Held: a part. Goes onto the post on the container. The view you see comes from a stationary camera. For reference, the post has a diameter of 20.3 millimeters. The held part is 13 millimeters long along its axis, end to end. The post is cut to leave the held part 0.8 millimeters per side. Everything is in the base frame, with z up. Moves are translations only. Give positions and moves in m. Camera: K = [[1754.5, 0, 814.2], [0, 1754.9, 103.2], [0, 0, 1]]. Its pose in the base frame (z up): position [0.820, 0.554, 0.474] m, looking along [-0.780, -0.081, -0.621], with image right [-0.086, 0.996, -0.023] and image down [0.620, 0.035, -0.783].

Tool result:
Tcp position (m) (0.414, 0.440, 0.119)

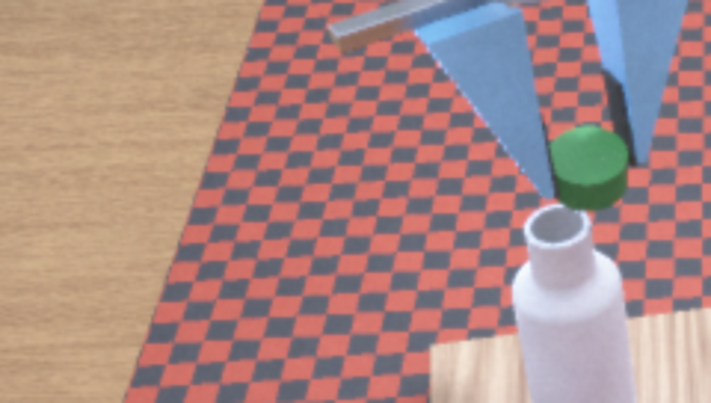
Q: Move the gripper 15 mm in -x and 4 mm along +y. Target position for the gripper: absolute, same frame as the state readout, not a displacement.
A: (0.399, 0.444, 0.119)
